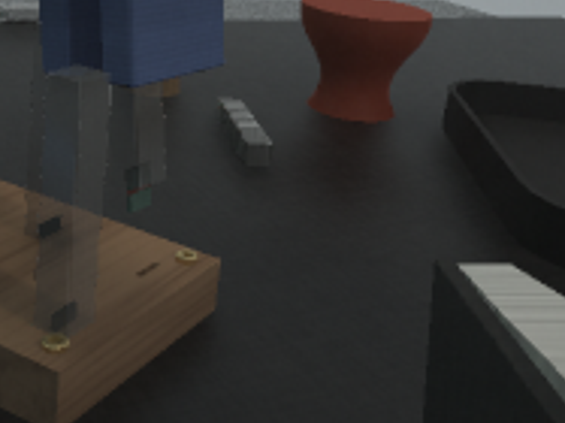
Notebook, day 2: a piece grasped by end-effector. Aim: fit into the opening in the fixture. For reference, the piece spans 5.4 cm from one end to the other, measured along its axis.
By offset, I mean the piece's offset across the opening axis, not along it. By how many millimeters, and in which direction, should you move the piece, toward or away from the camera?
3 mm away from the camera
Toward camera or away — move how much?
3 mm away from the camera.
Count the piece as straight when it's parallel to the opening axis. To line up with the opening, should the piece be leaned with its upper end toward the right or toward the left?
Its upper end should be leaned toward the right.
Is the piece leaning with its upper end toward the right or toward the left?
Its upper end is leaning toward the left.
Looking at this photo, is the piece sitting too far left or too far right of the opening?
It's sitting too far left.
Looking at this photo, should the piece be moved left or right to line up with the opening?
It should be moved right.
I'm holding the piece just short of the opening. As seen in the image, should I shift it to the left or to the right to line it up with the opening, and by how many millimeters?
To the right, 3 mm
